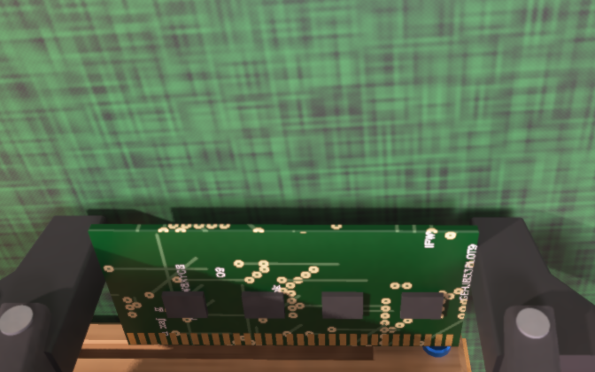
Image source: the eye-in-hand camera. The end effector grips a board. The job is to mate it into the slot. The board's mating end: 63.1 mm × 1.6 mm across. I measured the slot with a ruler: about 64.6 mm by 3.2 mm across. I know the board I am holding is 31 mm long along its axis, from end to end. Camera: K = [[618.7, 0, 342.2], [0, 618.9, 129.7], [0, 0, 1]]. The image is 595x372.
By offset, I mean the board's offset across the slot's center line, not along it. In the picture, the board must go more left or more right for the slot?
More left
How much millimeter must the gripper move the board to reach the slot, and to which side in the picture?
16.5 mm to the left
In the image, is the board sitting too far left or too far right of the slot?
Right
